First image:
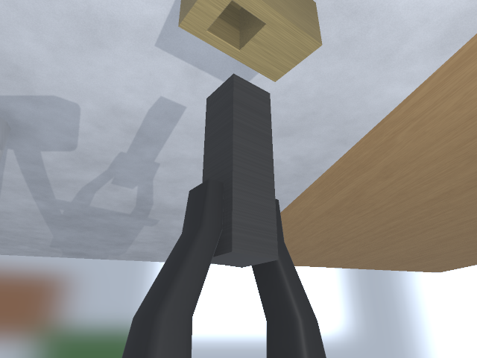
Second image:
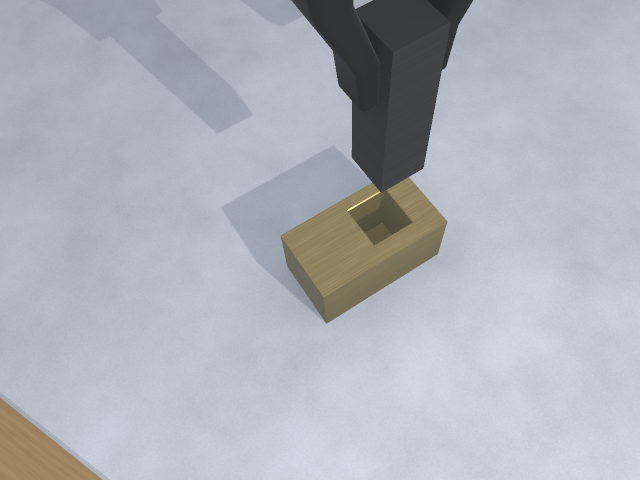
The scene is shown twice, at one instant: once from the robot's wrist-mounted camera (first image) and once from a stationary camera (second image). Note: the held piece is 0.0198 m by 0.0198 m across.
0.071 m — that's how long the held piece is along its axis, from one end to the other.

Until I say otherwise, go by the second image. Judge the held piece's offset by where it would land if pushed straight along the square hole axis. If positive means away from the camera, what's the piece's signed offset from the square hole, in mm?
-0.9 mm
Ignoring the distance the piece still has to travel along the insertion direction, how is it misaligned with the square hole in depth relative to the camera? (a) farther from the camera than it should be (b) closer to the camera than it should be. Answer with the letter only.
b
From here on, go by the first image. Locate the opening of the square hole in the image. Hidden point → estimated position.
(236, 28)
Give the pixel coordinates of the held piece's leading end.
(237, 95)
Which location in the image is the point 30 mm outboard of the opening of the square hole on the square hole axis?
(236, 74)
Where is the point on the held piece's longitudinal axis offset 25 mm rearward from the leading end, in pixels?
(237, 145)
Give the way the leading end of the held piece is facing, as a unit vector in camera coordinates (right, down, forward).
[0.00, -0.90, 0.43]
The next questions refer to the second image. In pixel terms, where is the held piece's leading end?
(387, 162)
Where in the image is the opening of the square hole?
(380, 216)
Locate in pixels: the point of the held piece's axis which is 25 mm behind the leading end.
(391, 121)
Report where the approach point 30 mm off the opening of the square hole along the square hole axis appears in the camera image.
(383, 179)
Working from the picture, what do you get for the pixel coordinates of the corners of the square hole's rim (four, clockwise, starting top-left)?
(347, 210), (385, 188), (412, 221), (374, 244)
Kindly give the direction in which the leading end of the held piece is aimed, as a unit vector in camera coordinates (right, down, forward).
[0.05, 0.47, 0.88]
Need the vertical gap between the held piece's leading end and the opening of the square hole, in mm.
43.0
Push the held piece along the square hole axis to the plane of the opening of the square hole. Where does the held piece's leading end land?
(381, 218)
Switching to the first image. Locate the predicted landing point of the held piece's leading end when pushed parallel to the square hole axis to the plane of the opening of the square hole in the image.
(237, 26)
